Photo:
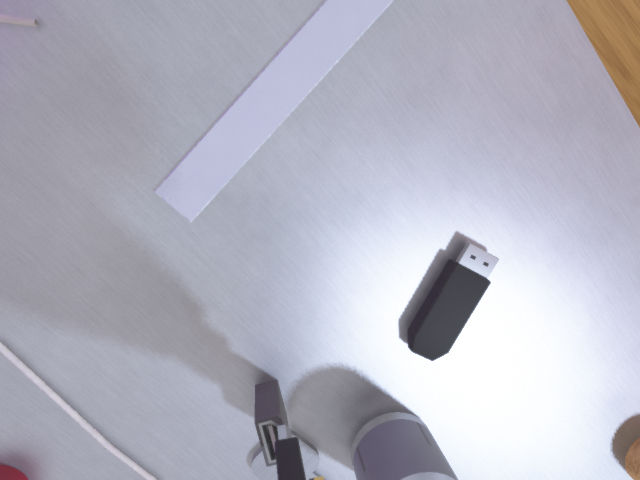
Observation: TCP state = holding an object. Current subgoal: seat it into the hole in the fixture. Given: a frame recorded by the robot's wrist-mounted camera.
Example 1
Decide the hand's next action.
Roll the object 8 degrees anticlockwise, as seen from its back end. Shift the object 4 mm to the left and 1 mm away from the viewer. Then guide it straight in.
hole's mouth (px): [273, 441]
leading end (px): [285, 442]
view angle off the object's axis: 37 degrees
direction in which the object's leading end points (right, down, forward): [-0.18, -0.20, 0.96]
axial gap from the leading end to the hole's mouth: 2 mm
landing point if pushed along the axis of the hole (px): [284, 438]
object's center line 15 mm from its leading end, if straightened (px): [288, 475]
